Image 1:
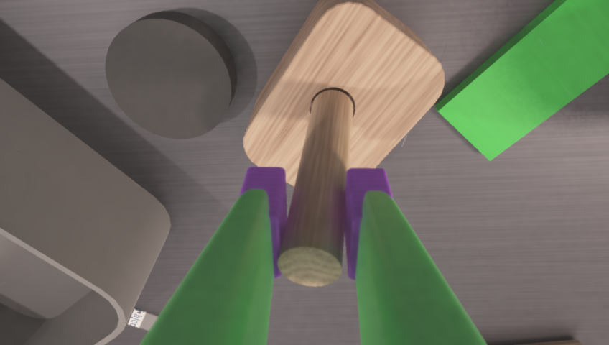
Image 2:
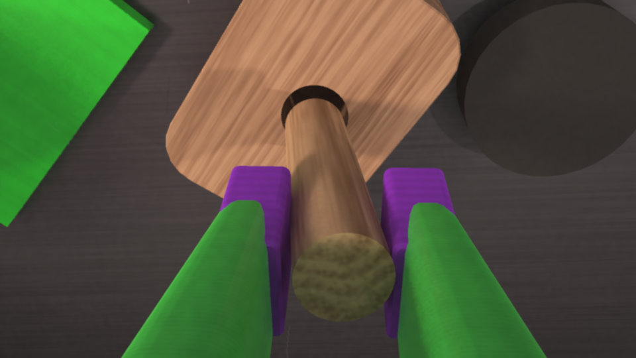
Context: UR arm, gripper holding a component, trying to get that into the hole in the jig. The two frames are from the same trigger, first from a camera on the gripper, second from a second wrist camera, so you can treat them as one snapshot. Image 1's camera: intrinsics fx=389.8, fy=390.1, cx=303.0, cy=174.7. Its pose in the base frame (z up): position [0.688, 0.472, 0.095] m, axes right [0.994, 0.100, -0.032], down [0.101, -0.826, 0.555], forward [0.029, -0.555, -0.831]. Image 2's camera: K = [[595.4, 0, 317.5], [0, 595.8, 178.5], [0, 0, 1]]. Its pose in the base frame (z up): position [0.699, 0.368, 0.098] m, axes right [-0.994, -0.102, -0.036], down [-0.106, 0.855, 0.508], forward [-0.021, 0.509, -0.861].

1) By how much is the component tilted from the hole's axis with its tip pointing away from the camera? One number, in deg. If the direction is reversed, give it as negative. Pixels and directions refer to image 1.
-7

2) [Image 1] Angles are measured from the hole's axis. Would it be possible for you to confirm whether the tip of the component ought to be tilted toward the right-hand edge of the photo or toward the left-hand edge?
It ought to be tilted toward the left-hand edge.

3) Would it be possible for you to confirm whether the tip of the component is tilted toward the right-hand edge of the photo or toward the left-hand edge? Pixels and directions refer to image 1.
It is tilted toward the right-hand edge.

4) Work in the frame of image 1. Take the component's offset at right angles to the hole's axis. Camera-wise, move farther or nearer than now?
Farther
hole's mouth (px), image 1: (332, 109)
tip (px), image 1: (332, 108)
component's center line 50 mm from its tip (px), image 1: (314, 232)
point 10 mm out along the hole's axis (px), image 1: (333, 123)
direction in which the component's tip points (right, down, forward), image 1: [0.13, -0.65, 0.75]
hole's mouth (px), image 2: (314, 116)
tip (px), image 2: (314, 127)
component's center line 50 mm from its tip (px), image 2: (337, 242)
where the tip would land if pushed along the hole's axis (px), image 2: (315, 122)
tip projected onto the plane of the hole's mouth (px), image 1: (332, 105)
